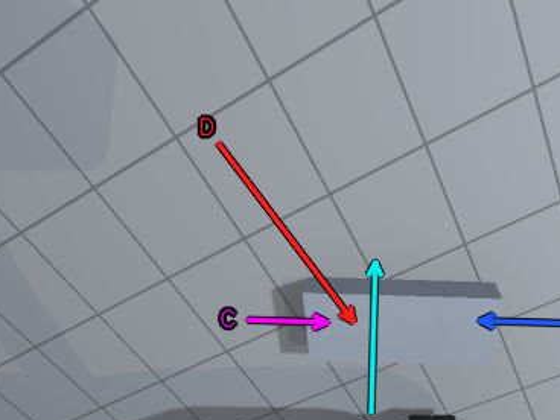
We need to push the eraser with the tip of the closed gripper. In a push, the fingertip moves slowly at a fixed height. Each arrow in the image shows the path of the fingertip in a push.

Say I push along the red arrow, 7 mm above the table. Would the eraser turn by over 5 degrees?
Yes.
